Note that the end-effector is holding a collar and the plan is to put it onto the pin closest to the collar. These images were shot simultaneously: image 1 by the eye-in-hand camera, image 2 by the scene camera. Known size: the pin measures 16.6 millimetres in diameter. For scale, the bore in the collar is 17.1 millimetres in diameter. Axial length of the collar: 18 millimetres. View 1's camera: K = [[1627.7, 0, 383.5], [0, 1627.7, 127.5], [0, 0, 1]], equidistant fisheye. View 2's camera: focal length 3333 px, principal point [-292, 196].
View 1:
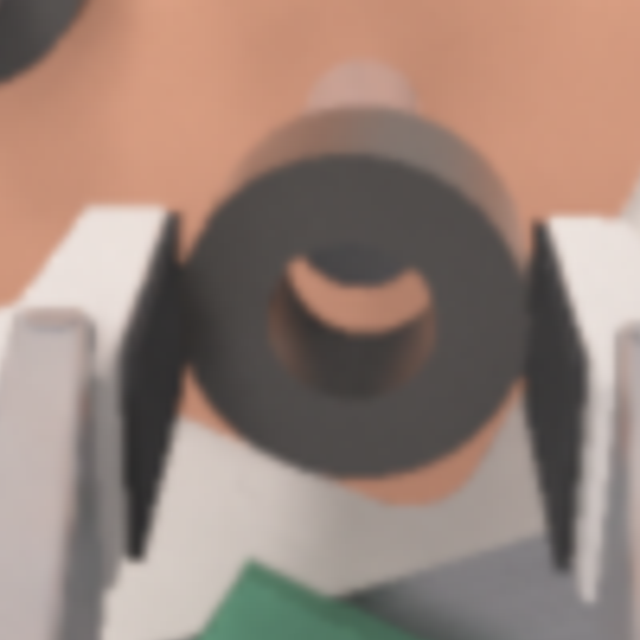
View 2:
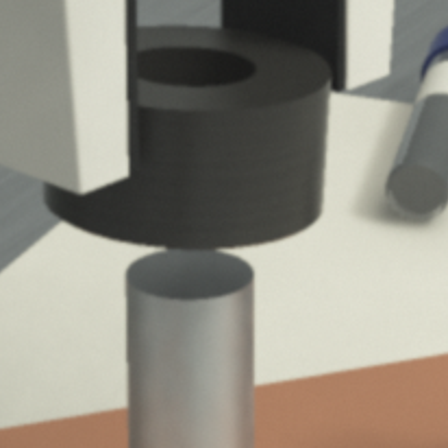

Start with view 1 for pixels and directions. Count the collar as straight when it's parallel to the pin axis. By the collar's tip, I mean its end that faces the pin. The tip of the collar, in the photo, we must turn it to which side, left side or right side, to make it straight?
left
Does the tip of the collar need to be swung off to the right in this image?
No.
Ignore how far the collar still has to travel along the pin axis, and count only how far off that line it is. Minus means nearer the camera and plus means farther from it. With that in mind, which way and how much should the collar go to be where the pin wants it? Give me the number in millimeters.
-0.8 mm
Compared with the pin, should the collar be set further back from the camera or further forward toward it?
Further forward
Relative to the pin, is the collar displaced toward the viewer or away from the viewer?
Away from the viewer
